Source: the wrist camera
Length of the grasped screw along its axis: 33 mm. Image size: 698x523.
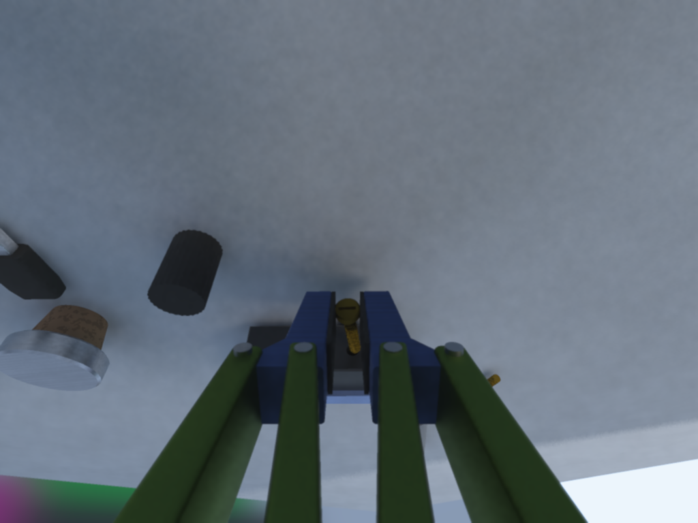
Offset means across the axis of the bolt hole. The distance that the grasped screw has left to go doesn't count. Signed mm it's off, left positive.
-1.1 mm
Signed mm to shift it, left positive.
1.1 mm
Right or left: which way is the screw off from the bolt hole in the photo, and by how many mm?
Right, 1.1 mm
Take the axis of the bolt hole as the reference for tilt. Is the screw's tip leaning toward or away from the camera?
It's leaning away from the camera.
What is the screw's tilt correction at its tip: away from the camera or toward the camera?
The tip needs 3° toward the camera.
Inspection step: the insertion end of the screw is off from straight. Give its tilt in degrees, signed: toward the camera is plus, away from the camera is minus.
-3°
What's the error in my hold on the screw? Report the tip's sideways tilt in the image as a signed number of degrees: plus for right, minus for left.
5°
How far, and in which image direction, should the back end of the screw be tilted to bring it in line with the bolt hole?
5° to the right
